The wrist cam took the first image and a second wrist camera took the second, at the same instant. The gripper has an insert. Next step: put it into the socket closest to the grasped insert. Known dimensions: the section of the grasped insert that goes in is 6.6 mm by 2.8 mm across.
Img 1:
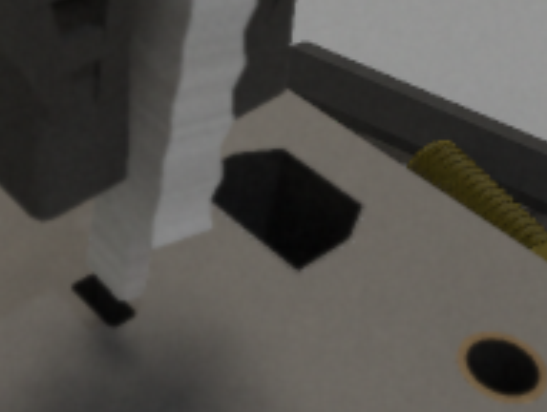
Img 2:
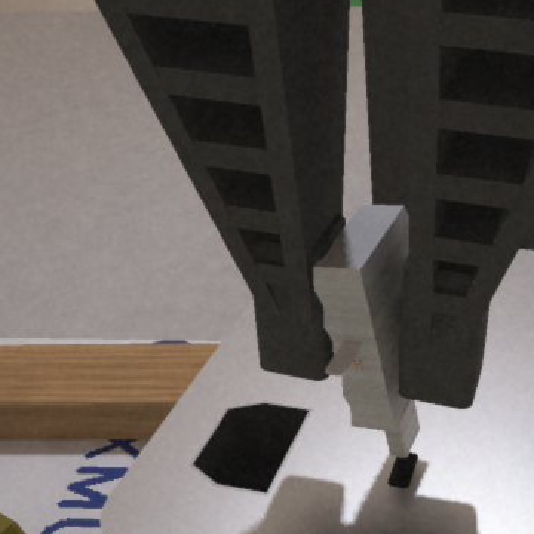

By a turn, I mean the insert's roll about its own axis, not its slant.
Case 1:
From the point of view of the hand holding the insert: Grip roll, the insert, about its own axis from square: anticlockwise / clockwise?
Clockwise
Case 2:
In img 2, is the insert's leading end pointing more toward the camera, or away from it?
Away
